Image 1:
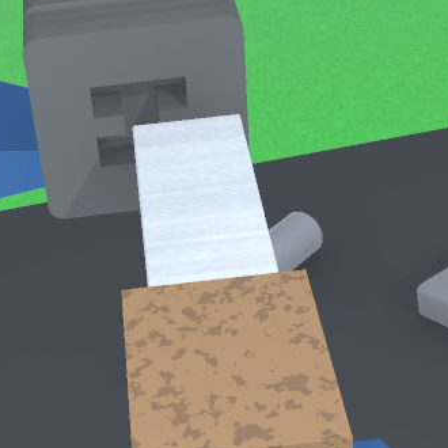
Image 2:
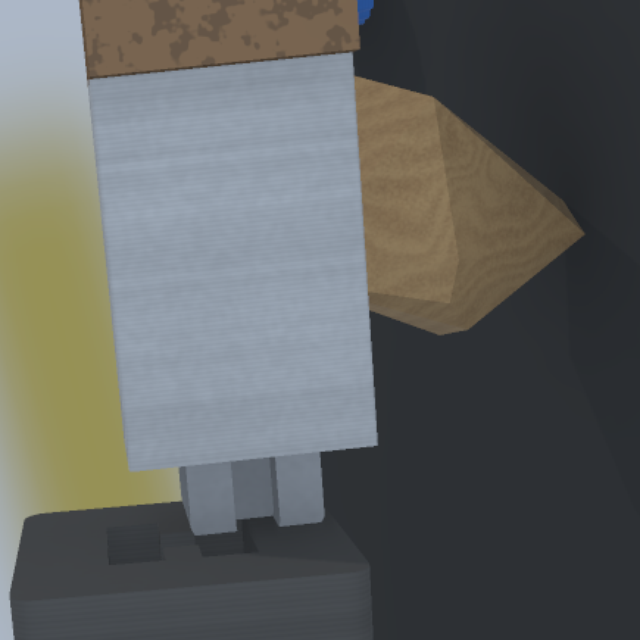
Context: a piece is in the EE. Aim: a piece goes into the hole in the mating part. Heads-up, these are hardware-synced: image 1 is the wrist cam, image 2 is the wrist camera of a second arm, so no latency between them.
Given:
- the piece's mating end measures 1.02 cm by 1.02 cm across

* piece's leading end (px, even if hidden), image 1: [187, 162]
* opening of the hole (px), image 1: [142, 122]
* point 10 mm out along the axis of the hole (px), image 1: [149, 170]
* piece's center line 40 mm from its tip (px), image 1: [226, 398]
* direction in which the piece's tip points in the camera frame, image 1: [-0.06, -0.55, 0.83]
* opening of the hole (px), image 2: [178, 539]
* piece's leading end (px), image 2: [250, 512]
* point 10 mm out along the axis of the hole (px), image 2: [168, 410]
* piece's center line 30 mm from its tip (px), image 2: [217, 131]
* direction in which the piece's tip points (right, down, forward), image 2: [0.10, 0.97, 0.20]
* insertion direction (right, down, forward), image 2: [0.08, 0.98, 0.18]
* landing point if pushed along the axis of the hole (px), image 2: [250, 516]
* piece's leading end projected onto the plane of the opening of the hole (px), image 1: [187, 161]

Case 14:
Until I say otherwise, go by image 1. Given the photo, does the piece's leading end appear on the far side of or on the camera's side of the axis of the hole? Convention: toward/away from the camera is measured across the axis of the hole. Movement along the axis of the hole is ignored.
far side

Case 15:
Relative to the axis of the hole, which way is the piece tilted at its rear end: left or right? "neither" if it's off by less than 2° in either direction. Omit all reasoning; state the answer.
neither

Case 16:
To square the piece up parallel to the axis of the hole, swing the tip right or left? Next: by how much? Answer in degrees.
left, 1.1°

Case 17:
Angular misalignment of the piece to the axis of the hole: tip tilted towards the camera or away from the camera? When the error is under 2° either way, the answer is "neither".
neither

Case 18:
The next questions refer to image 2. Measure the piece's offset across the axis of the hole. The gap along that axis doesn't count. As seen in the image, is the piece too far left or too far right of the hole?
Too far right

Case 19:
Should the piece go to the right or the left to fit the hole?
It should go to the left.
